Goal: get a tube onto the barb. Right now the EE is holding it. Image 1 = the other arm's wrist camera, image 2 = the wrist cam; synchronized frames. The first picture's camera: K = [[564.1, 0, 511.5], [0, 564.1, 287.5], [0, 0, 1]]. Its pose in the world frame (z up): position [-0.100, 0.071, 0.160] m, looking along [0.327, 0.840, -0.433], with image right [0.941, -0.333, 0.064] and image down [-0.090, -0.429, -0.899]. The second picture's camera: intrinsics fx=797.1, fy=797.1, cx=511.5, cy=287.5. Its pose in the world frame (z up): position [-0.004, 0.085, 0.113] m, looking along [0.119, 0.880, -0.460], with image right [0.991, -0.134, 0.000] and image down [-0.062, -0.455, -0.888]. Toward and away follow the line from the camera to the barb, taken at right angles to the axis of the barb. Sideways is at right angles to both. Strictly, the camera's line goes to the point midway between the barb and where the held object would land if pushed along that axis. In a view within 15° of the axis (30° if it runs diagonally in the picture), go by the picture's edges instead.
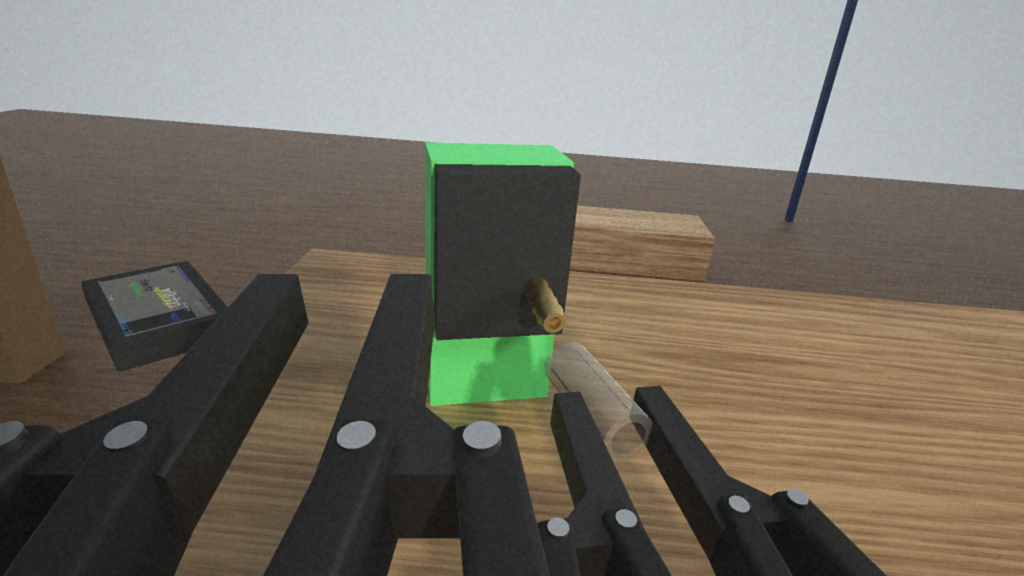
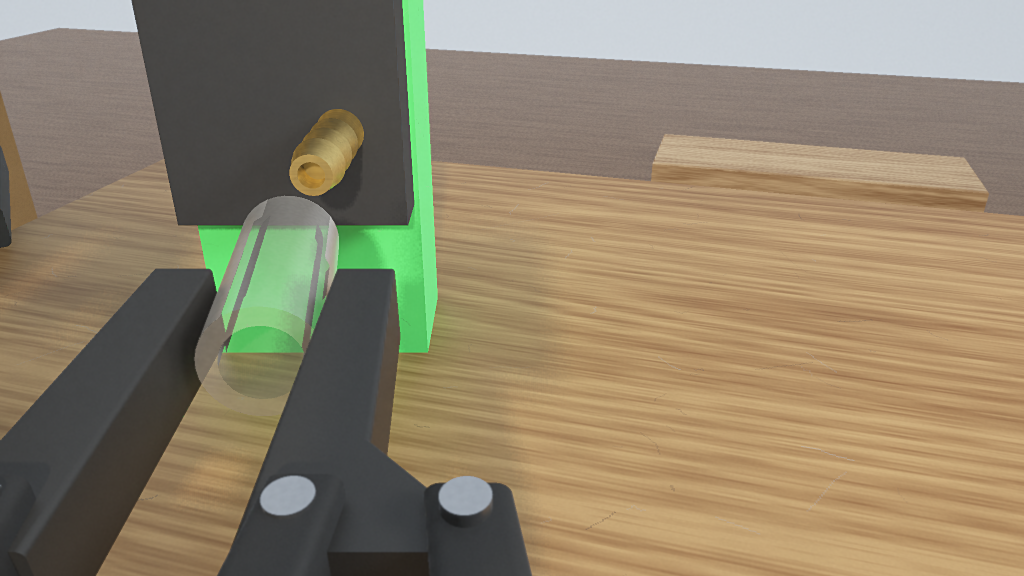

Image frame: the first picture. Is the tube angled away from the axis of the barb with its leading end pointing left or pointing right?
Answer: Left
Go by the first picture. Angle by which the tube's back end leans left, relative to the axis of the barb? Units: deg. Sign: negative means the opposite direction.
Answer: -8
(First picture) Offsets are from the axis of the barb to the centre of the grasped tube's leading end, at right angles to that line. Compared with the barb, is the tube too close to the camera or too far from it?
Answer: Too far
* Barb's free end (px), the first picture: (554, 323)
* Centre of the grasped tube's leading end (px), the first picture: (565, 362)
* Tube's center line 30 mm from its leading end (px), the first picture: (611, 417)
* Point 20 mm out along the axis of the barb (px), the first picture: (571, 353)
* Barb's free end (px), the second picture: (311, 175)
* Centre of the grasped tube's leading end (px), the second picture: (290, 239)
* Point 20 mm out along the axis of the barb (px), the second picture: (283, 217)
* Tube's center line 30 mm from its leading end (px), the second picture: (270, 326)
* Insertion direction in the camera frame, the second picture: [0.00, -0.46, 0.89]
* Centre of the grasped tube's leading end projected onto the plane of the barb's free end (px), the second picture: (313, 203)
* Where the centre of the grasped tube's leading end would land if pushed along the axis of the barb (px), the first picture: (552, 336)
